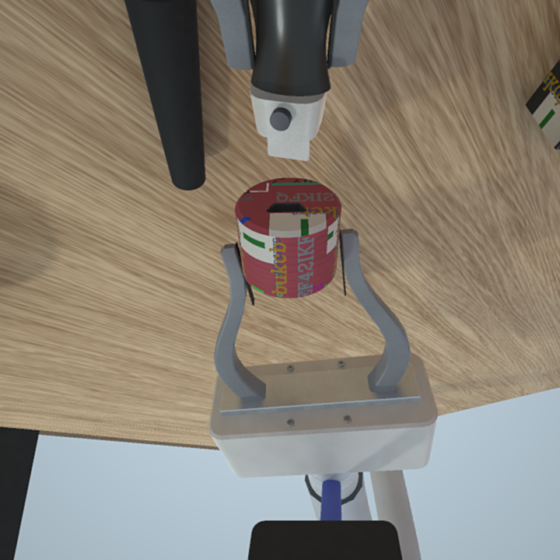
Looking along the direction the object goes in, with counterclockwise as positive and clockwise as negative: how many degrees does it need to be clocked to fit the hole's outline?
13.3°
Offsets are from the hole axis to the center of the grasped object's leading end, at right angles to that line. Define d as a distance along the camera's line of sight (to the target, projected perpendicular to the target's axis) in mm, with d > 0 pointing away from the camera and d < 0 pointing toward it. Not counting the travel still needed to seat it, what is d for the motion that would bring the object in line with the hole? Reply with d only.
1.4
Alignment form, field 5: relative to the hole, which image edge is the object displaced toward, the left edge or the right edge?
Right edge
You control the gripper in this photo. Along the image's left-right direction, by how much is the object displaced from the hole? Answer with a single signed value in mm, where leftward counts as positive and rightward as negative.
-1.6 mm
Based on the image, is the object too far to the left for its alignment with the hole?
No
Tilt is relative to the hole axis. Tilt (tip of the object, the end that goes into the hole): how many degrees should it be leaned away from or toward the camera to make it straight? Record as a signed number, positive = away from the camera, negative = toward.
-8.8°
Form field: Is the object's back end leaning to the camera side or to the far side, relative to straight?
The back end leans 8.8° to the camera side.
